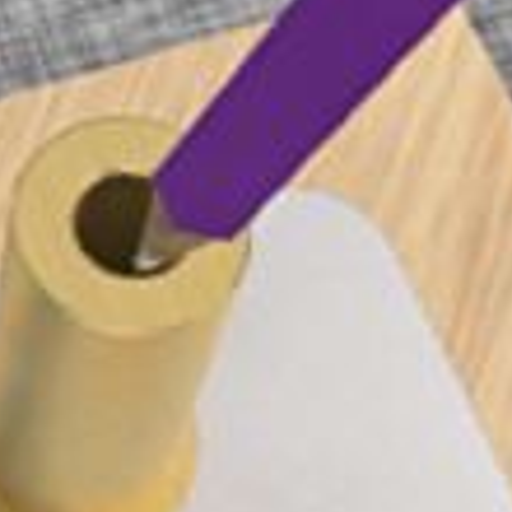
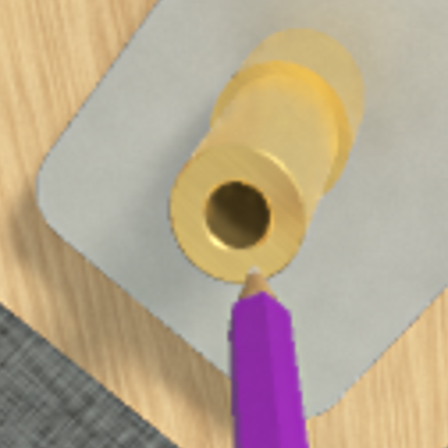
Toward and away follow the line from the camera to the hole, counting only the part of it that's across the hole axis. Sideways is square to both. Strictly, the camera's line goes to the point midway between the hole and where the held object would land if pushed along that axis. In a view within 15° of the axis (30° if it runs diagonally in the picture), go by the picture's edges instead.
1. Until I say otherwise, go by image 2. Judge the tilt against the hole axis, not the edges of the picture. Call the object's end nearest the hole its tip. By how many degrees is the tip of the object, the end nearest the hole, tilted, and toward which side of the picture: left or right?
10° to the left
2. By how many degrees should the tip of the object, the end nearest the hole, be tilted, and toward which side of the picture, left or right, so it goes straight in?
10° to the right
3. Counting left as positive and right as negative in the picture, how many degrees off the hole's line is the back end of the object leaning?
-10°
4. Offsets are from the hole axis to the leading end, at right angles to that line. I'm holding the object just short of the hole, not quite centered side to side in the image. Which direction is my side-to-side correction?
Leftward.
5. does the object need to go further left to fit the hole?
yes
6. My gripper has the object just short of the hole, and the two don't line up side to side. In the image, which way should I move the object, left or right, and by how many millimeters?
Left, 5.0 mm
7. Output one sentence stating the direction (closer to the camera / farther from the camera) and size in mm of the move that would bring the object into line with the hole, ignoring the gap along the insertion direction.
Move it 3.3 mm closer to the camera.
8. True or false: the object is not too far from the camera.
False
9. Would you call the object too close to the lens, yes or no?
No
